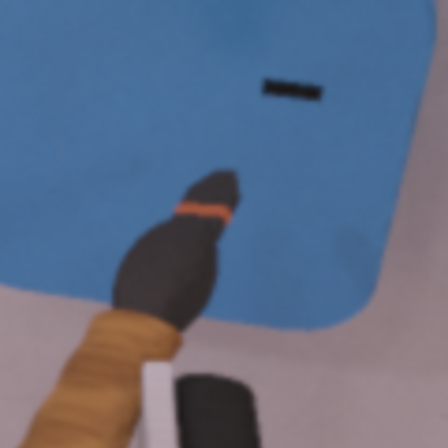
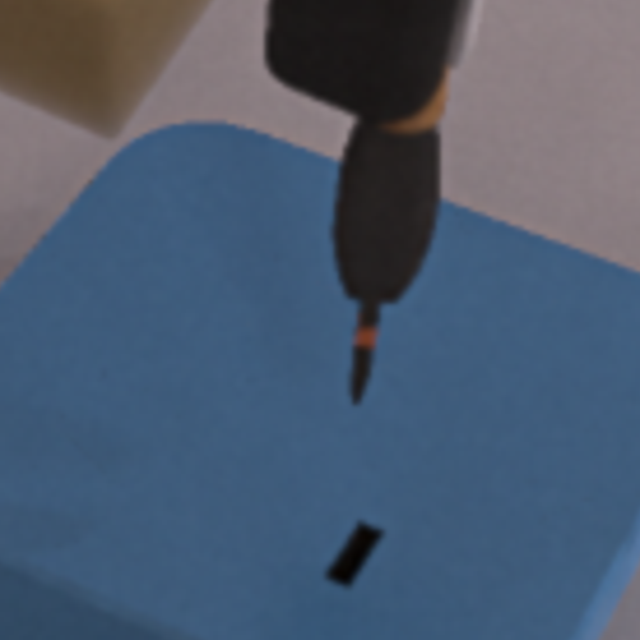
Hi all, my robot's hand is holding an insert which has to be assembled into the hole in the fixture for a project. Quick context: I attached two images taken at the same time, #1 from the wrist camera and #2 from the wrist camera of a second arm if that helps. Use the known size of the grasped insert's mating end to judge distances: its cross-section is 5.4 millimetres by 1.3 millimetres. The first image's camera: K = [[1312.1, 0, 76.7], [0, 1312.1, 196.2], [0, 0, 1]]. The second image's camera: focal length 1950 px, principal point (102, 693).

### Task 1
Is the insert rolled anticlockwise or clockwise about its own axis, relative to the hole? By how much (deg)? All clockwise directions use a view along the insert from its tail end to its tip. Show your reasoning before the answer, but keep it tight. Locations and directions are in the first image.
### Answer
Across its tip, its midline runs from (217, 171) to (236, 172)
Matched to the hole, that would run from (216, 168) to (237, 175)
So it's rolled about 21° anticlockwise
Answer: 21° anticlockwise
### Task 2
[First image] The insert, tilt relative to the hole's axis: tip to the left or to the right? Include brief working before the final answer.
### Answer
Tip at (226, 172)
30 mm back along its center line: (95, 404)
If it were straight, that would be at (187, 408)
The difference has a component of 93.2 px to the left
At about 11.82 px/mm, that's 93.2 / 11.82 = 7.9 mm
Its tail end leans asin(7.9 / 30) = 15° that way, so its tip points to the right
Answer: right
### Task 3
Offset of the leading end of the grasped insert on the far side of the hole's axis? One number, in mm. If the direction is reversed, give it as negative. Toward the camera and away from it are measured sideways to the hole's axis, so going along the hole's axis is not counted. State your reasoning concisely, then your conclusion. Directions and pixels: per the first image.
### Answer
The first image: tip at (226, 172), hole at (292, 90)
The second image: tip at (355, 396), hole at (354, 554)
Let g be the gap along the axis, d the offset away from the first image's camera, and s the offset to the right in the first image
s ≈ -5.3 mm
In the first image it looks 8.7 mm out along the axis: 0.61 g + 0.79 d + 0.03 s = 8.7
In the second image it looks -1.9 mm across the axis (right is positive): -0.95 d - 0.3 s = -1.9
Solving: g = 9.8 mm, d = 3.7 mm
Answer: 3.7
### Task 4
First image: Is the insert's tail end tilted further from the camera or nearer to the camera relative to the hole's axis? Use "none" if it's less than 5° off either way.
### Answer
further
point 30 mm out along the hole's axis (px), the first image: (266, 302)
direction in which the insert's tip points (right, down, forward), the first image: [0.44, -0.68, 0.59]
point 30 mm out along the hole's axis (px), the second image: (413, 241)
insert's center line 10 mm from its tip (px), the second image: (376, 267)
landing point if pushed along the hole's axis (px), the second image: (340, 487)
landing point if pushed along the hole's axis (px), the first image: (237, 111)
